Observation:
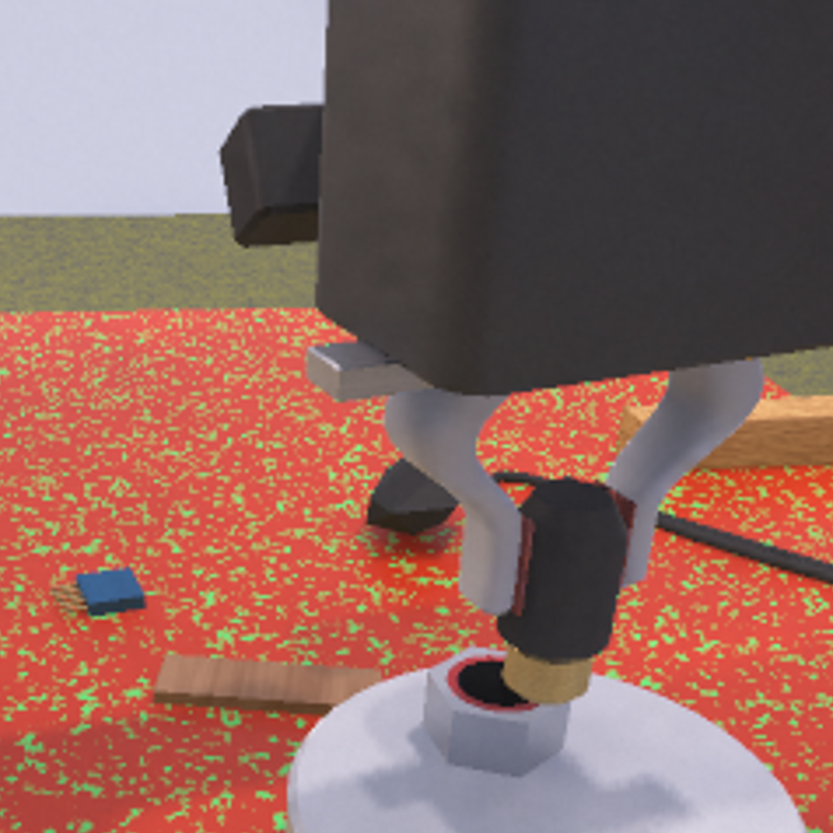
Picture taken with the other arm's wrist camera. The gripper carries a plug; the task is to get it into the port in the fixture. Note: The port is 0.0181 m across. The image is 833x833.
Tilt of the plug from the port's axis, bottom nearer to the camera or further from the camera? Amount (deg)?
0.0°
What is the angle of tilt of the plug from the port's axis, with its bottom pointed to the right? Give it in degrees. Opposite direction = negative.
0.0
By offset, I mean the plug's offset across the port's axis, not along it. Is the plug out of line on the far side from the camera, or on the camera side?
On the camera side, 9.3 mm.
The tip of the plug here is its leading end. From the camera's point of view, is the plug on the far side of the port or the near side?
The near side
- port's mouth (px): [499, 683]
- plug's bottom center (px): [544, 688]
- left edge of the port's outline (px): [457, 676]
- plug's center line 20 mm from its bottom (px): [556, 604]
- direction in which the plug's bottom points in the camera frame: [-0.02, 0.87, 0.49]
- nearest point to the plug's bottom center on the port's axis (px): [502, 659]
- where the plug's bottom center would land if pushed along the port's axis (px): [540, 713]
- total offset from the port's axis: 13.2 mm
